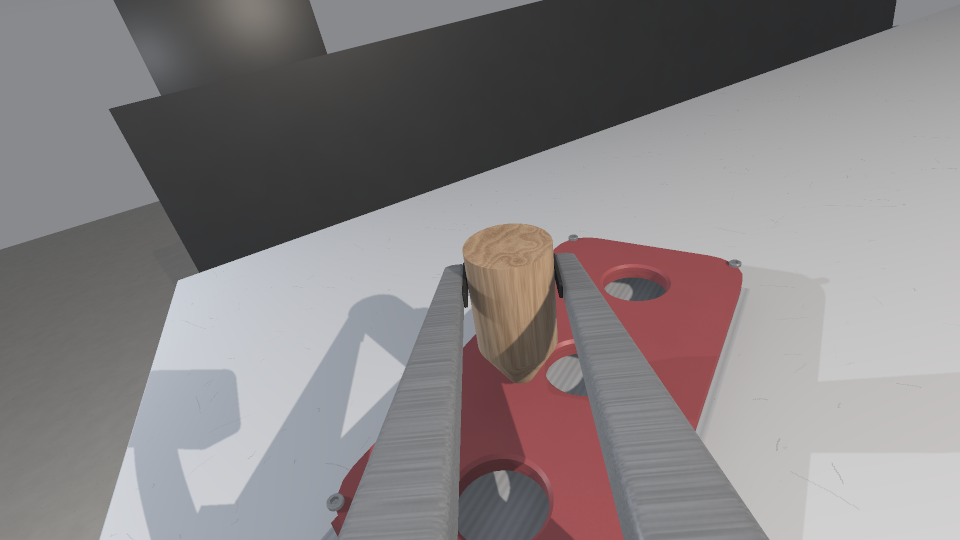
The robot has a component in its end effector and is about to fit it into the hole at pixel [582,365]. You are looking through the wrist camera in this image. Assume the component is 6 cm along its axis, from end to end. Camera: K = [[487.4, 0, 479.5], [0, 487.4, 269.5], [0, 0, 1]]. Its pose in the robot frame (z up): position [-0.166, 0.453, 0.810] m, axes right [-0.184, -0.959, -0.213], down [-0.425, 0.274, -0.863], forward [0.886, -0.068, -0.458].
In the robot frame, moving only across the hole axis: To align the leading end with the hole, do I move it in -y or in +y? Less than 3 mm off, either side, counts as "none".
-y
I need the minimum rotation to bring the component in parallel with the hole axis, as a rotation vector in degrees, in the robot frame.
[0, 2, 0]
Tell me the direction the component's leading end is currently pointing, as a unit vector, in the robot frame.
[0.09, 0.07, -0.99]
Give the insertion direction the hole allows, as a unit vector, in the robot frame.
[0.07, 0.07, -1.00]
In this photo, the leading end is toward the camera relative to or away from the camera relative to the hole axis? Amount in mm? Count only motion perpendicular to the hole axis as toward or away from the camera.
Toward, 10 mm
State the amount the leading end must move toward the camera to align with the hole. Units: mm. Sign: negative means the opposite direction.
-10
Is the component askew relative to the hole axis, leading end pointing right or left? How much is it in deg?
Left, 0.7 deg
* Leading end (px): (521, 373)
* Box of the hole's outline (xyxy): [544, 340, 622, 393]
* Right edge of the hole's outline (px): (621, 363)
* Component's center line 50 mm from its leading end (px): (509, 268)
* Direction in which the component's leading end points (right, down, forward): [0.12, 0.84, 0.53]
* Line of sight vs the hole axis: 47.3 deg
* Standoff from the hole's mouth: 6 mm
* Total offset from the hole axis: 27 mm
